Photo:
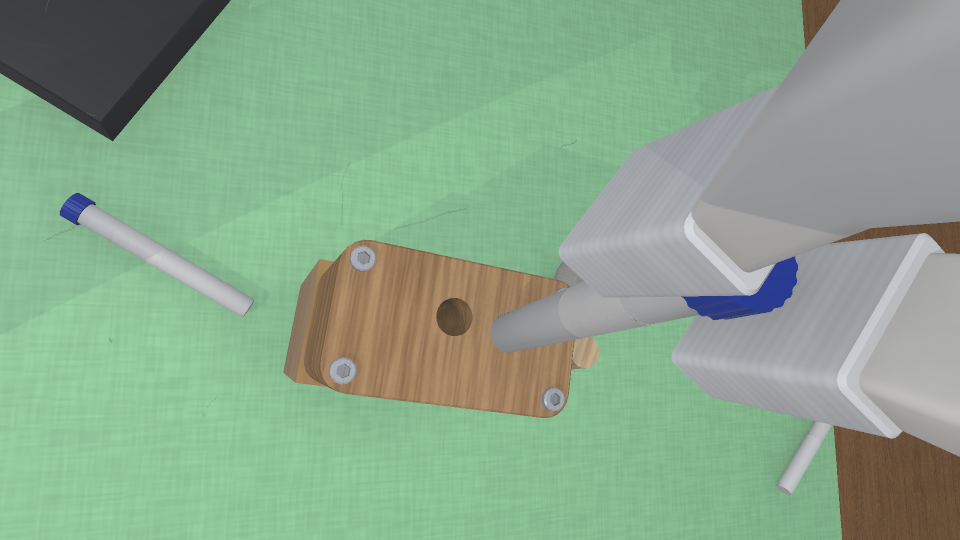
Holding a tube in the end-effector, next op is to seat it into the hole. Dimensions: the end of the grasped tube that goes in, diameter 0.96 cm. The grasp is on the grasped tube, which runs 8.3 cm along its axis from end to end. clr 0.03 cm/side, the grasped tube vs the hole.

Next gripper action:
Swing the tube's tail end 4.6 degrees toward the bottom of the picture and 4.0 degrees away from the viewer, pivoting on its tip. Move the tube 5.6 mm toward the top of the picture and 7.9 mm toward the viewer. Then slide it straight in.
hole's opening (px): (454, 316)
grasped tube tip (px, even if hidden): (507, 333)
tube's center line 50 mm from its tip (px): (607, 303)
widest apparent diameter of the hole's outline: 38 px
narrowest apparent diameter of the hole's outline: 36 px
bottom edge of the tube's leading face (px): (509, 350)
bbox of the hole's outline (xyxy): [436, 297, 472, 336]
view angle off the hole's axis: 18.8 degrees
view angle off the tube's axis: 20.1 degrees
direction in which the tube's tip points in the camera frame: [-0.29, 0.20, 0.94]
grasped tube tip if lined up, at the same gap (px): (475, 313)
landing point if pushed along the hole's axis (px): (484, 334)
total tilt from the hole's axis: 6.1 degrees
